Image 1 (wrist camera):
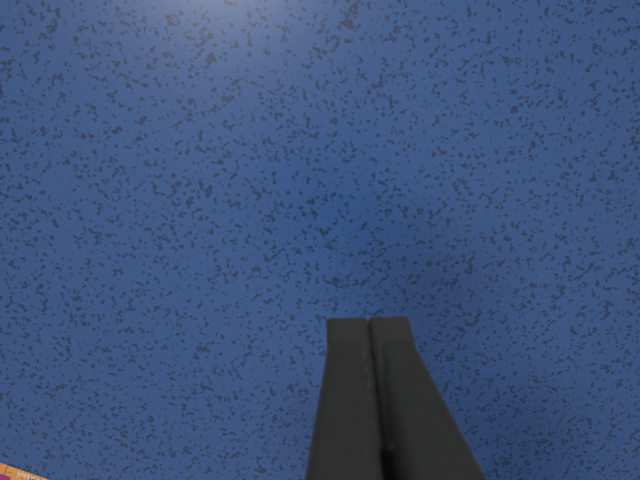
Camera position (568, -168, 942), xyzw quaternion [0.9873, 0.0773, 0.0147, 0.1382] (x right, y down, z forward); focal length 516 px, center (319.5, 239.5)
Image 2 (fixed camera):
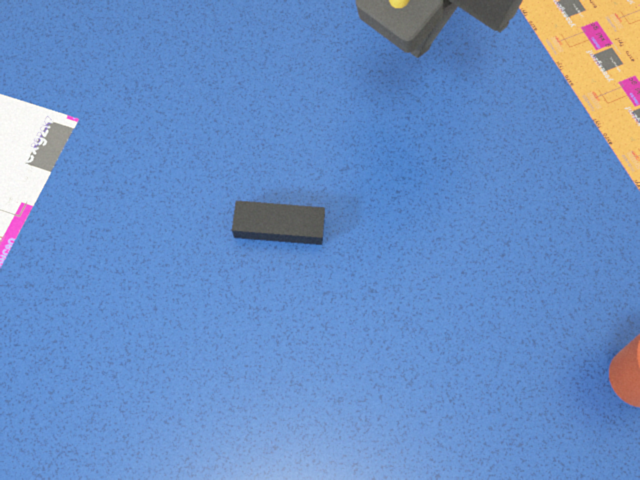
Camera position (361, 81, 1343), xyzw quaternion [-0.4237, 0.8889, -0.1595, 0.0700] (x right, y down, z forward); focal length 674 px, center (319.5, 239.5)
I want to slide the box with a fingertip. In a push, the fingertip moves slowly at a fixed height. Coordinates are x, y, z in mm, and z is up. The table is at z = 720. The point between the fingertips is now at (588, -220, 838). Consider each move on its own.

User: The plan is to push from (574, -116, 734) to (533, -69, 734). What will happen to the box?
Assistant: It slides, and turns clockwise by about 30° (seen from above).

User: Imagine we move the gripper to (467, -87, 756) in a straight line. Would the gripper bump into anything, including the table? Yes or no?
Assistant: No

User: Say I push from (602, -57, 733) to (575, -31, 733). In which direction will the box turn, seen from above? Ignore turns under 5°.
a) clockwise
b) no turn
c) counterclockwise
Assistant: c
